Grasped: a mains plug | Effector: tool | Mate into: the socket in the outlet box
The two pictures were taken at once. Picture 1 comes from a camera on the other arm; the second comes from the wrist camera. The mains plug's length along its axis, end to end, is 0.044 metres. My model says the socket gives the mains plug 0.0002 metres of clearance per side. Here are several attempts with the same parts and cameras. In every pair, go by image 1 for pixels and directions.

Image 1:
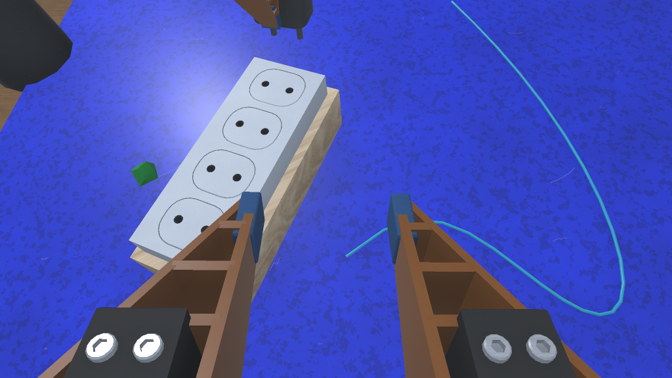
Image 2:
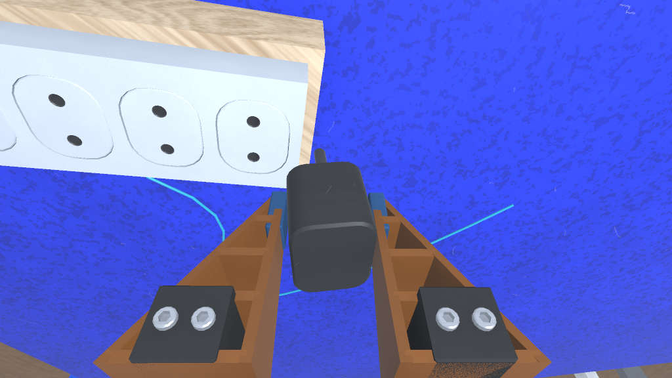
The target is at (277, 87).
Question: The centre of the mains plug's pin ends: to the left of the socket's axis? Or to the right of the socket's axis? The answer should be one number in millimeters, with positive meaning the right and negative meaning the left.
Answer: +15.0
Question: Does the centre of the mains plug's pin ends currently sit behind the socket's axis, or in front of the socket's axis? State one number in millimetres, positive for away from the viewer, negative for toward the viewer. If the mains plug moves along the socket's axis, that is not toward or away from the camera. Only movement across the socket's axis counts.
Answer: +24.7
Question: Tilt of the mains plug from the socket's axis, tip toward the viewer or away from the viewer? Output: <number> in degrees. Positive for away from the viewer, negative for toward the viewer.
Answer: -3.3
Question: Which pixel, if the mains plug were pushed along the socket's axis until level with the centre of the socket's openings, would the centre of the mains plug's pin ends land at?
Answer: (291, 58)
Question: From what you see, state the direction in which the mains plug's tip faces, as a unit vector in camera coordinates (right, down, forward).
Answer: [0.03, 0.54, 0.84]

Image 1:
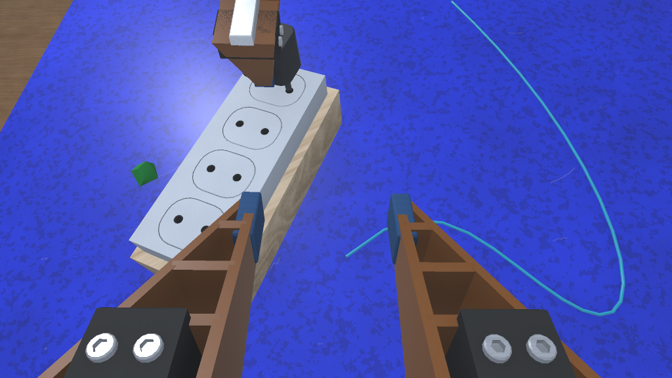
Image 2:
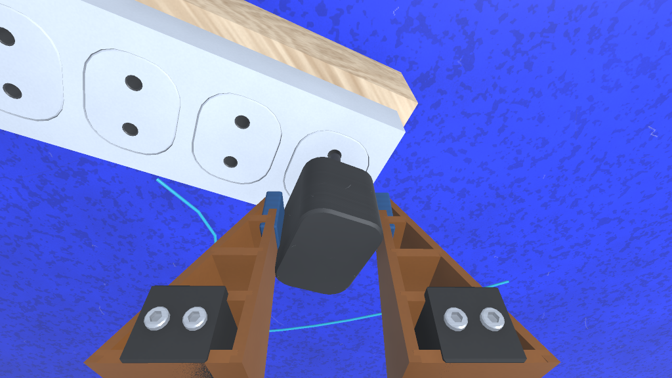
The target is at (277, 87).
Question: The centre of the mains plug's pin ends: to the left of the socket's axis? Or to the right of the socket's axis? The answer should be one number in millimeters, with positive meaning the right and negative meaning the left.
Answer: -0.1
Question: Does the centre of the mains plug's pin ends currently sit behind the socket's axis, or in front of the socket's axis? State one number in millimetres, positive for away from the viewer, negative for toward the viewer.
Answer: +0.1
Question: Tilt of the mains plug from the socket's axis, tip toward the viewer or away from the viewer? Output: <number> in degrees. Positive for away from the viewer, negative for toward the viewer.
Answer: -0.1
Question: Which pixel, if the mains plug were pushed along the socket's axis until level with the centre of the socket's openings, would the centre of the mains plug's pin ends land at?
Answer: (277, 87)
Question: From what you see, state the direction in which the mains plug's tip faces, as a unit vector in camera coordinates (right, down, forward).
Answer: [0.07, 0.48, 0.87]

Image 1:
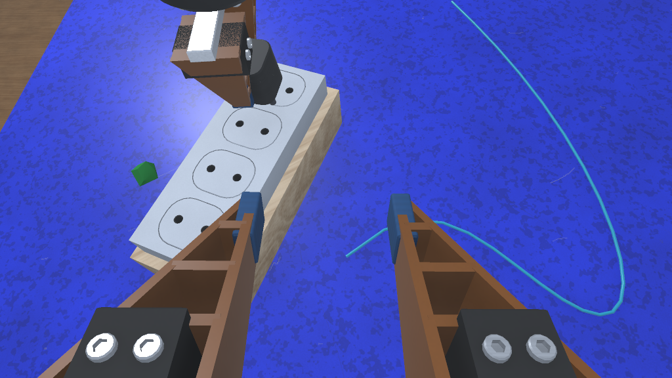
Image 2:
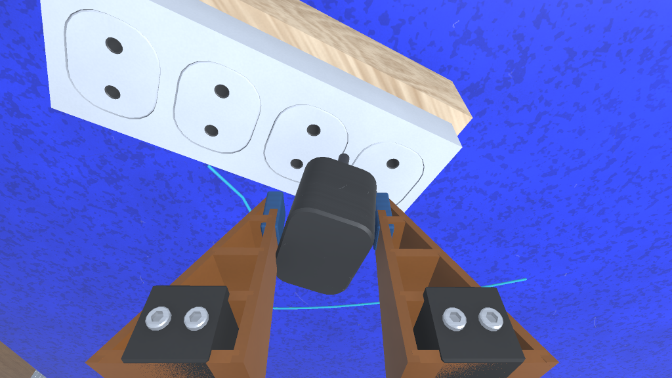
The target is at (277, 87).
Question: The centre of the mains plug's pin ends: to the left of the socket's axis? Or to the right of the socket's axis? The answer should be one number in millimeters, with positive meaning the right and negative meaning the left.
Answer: -14.0
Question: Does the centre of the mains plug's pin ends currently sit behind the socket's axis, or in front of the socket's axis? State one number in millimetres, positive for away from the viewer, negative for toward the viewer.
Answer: -17.1
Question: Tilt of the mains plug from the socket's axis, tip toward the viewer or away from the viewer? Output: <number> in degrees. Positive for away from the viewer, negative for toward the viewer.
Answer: +4.5
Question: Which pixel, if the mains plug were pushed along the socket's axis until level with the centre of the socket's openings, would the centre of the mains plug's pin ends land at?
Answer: (263, 110)
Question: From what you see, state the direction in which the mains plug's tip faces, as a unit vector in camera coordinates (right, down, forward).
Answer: [0.13, 0.39, 0.91]
